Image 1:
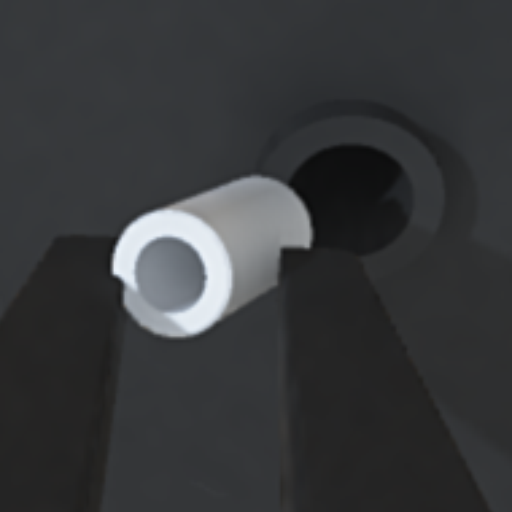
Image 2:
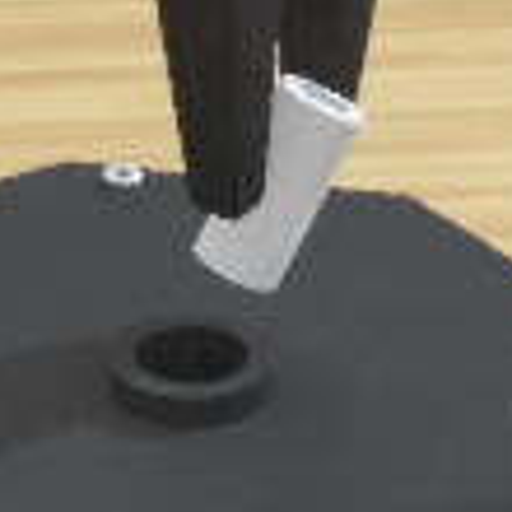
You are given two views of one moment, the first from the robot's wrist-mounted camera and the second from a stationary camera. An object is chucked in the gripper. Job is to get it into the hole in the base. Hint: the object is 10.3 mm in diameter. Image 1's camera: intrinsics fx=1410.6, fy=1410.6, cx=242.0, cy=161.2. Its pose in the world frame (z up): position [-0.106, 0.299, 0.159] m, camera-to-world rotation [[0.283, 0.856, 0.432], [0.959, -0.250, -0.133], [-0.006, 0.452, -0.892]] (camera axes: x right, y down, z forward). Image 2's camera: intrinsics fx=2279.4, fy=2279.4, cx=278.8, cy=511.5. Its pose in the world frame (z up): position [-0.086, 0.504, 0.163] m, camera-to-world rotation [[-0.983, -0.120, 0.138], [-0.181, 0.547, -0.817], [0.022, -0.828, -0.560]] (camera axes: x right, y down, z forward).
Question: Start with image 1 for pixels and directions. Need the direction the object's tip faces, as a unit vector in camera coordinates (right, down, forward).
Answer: [0.34, -0.12, 0.93]
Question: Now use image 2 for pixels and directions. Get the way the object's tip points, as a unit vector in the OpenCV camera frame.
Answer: [-0.45, 0.81, 0.36]
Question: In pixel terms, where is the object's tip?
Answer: (234, 267)
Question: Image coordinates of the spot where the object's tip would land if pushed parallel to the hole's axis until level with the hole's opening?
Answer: (234, 321)
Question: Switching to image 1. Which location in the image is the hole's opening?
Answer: (349, 202)
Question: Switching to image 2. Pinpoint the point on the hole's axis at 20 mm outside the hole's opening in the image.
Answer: (191, 190)
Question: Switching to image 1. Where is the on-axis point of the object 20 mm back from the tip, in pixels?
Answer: (177, 271)
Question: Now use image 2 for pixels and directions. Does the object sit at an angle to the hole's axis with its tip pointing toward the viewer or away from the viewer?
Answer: toward
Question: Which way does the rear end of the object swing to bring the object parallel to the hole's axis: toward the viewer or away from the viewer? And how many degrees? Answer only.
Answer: toward, 9 deg
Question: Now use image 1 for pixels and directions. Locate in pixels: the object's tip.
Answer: (258, 230)
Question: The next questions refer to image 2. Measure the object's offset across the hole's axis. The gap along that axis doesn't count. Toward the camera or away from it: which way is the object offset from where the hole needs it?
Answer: Away
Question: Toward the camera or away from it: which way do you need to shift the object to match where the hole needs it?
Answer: Toward
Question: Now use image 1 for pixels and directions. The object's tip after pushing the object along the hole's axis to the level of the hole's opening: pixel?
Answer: (258, 196)
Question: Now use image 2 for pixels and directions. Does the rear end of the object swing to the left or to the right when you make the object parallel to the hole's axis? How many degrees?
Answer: left, 26 deg
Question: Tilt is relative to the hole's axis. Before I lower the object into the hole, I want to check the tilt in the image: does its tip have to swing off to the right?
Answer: Yes
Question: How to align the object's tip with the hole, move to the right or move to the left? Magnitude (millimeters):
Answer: left, 4.8 mm
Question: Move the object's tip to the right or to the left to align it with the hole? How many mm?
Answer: left, 4.8 mm
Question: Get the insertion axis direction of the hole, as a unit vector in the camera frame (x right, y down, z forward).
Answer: [-0.02, 0.83, 0.56]
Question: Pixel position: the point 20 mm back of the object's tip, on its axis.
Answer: (317, 110)
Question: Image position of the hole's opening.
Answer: (191, 354)
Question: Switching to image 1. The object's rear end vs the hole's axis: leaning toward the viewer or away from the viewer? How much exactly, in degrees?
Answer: toward, 21 deg
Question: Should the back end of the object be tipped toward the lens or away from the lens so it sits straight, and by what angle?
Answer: Away from the lens, 21°
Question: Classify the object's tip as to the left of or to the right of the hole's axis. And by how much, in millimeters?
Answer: left, 8.9 mm
